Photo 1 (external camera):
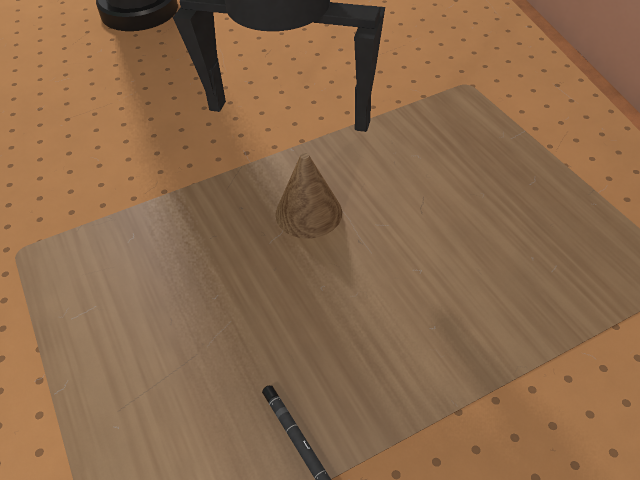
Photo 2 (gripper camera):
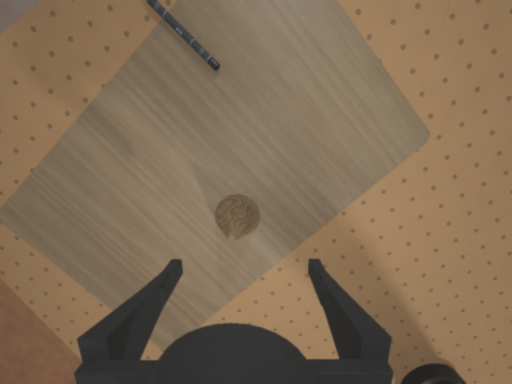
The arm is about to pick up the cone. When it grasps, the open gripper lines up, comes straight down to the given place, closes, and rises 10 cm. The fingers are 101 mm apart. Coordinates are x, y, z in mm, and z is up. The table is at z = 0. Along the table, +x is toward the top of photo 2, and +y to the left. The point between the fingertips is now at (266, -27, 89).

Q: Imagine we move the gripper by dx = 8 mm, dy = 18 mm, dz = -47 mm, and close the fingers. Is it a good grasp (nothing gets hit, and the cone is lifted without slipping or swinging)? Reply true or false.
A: true
